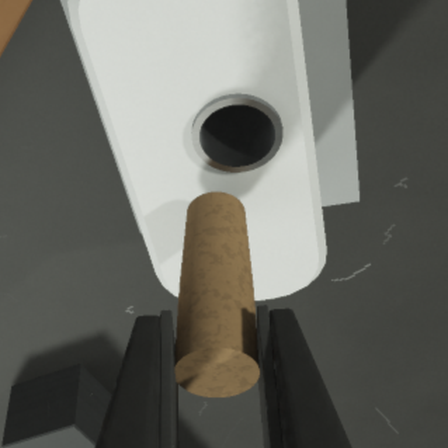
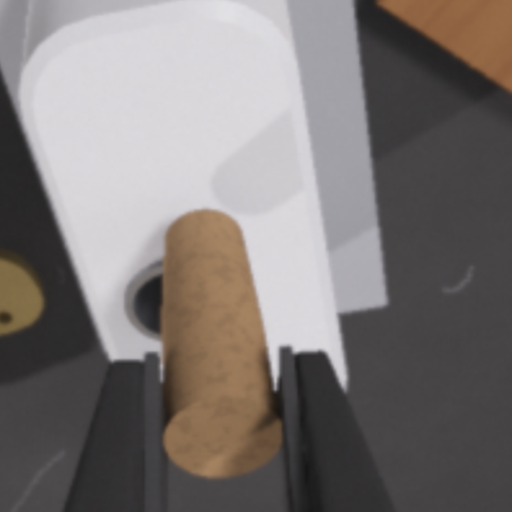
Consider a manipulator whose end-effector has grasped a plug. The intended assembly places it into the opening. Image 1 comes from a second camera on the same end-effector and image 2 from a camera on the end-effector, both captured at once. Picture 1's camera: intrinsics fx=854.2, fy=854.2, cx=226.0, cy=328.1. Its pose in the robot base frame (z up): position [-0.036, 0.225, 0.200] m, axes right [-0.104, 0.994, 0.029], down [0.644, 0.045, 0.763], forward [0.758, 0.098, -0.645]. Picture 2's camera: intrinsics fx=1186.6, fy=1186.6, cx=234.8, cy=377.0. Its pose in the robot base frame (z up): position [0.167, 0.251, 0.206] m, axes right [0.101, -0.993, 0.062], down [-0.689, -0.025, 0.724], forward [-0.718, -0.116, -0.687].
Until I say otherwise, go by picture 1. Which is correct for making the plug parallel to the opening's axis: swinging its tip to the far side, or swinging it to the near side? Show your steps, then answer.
If it were straight, the plug would be seen about 42° from end-on
It's seen about 44° from end-on
Its rear end leans 44 - 42 = 2° to the far side, so its tip points to the near side
=> far side
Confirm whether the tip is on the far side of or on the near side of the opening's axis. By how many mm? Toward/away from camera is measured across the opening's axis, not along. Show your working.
Picture 1: tip at (216, 213), opening at (237, 136)
Picture 2: tip at (204, 241), opening at (178, 305)
Let g be the gap along the axis, d the offset away from picture 1's camera, and s the offset to the right in picture 1
s ≈ -4.3 mm
In picture 1 it looks 13.2 mm out along the axis: 0.6 g + 0.8 d + 0.02 s = 13.2
In picture 2 it looks -8.3 mm out along the axis: 0.68 g - 0.73 d + 0.03 s = -8.3
Solving: g = 3.2 mm, d = 14.2 mm
=> far side, 14.2 mm
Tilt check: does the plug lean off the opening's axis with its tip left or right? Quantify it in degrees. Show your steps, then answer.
Tip at (216, 213)
30 mm back along its center line: (216, 346)
If it were straight, that would be at (220, 342)
The difference has a component of 3.8 px left
At about 6.34 px/mm, that's 3.8 / 6.34 = 0.6 mm
Its rear end leans asin(0.6 / 30) = 1° that way, so its tip points right
=> right, 1°
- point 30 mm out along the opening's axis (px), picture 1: (245, 263)
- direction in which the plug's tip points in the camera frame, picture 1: [-0.01, -0.78, 0.62]
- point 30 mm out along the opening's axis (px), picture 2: (185, 468)
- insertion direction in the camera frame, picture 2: [-0.06, -0.72, 0.69]
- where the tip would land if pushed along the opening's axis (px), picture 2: (202, 225)
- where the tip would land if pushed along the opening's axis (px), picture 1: (215, 201)
